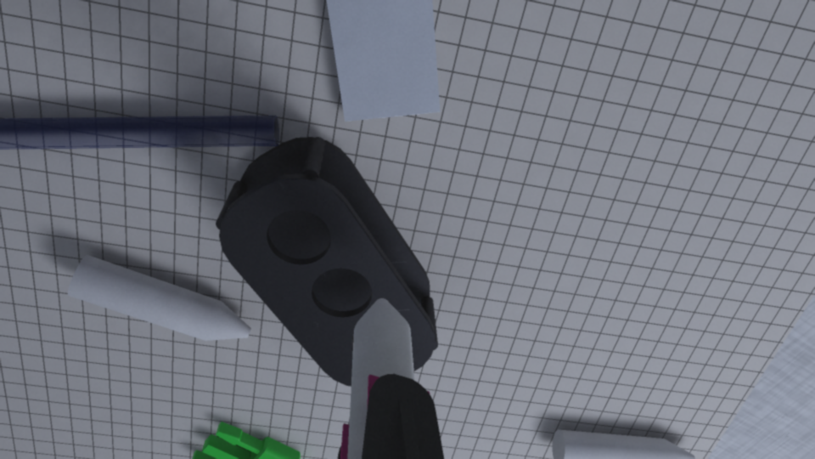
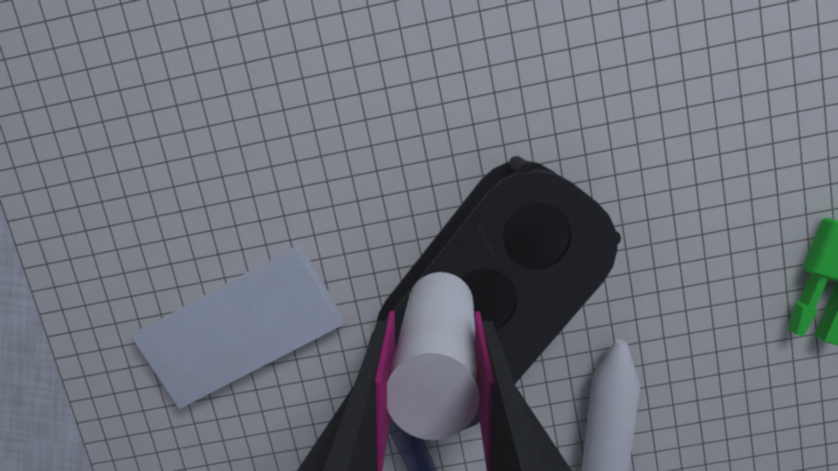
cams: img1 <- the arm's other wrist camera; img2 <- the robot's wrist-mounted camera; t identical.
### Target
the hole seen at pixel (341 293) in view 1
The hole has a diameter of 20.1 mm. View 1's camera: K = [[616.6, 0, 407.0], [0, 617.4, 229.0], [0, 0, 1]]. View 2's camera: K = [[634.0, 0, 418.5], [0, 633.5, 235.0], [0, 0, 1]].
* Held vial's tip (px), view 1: [381, 303]
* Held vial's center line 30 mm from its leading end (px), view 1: [382, 370]
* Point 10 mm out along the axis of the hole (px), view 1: [340, 312]
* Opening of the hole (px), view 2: [483, 300]
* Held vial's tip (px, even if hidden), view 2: [442, 286]
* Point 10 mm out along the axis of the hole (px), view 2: [486, 311]
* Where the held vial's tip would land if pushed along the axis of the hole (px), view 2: [441, 270]
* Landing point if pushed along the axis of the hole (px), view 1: [382, 272]
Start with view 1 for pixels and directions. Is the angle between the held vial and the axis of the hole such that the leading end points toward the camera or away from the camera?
Away
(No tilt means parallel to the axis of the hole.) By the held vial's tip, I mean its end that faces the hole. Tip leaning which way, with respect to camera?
Away from the camera.
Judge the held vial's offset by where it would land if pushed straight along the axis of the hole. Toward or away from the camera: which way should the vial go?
Away from the camera
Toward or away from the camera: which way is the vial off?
Toward the camera
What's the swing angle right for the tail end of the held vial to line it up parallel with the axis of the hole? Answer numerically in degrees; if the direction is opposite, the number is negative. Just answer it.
-1
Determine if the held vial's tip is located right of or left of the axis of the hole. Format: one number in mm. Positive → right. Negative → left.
13
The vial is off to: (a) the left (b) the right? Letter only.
b
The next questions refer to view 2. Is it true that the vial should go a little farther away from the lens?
Yes
